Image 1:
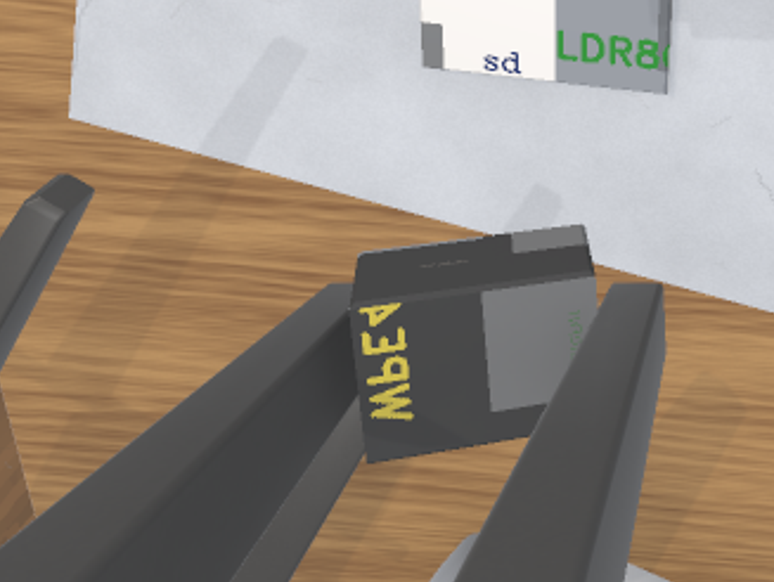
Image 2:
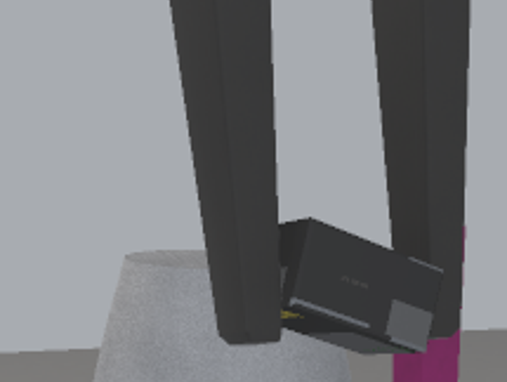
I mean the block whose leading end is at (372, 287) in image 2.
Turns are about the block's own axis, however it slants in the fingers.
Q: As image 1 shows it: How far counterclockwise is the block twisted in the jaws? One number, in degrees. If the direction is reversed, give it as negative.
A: 17
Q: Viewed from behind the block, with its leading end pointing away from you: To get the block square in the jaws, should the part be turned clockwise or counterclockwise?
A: clockwise
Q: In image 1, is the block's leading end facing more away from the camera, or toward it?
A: away
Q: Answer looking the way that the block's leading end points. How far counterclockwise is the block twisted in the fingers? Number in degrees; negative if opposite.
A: 17
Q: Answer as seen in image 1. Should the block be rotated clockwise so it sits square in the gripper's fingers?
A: yes
